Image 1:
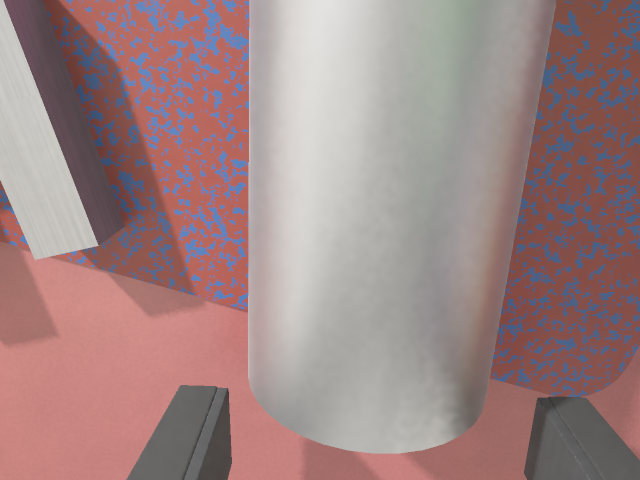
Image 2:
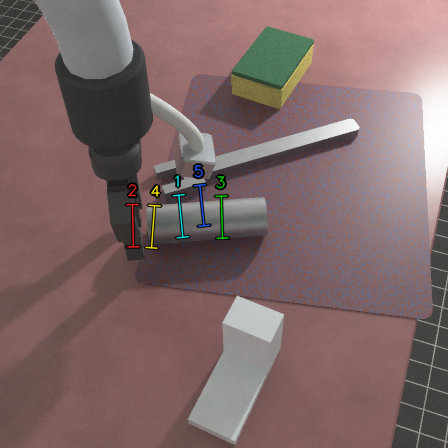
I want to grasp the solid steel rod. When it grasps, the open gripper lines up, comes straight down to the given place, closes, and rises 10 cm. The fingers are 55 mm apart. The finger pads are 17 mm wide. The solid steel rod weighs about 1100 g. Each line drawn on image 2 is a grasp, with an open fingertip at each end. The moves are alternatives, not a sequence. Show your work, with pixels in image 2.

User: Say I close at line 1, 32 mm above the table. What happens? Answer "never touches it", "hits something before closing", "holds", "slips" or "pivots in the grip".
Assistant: Open fingertips: (178, 195) and (182, 237)
Way in: clear.
The fingers overlap it by 8 mm from their tips.
They meet a corner or a slope.
That's too steep for friction to hold.
Answer: slips

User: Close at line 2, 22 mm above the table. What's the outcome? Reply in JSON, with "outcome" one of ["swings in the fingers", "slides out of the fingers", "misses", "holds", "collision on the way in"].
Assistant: Open fingertips: (132, 204) and (133, 246)
Way in: clear.
Between the pads: nothing. They close 7 mm to the side of it.
Answer: {"outcome": "misses"}
